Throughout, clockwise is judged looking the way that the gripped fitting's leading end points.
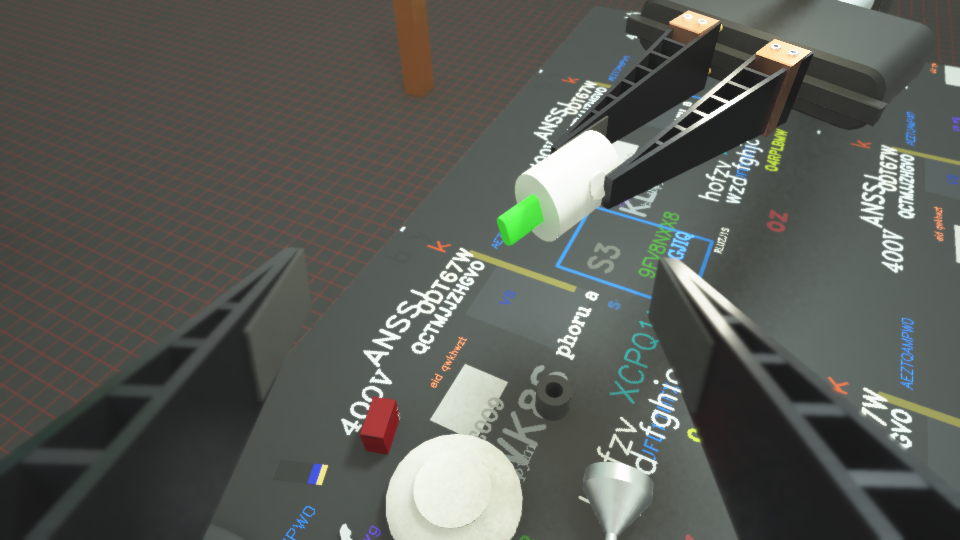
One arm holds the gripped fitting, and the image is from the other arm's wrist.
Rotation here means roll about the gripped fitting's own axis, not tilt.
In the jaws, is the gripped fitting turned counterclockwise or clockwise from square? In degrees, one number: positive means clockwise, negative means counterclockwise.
19
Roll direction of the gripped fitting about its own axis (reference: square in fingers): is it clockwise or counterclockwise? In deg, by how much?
19 degrees clockwise
